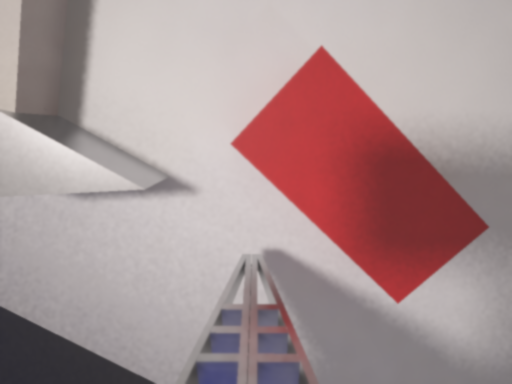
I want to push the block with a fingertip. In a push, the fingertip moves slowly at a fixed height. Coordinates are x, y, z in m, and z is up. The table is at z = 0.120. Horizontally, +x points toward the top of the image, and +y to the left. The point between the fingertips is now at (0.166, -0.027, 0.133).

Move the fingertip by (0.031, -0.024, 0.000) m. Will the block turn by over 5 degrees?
Yes

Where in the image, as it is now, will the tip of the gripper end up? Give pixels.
(326, 171)

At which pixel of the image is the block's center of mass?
(350, 179)
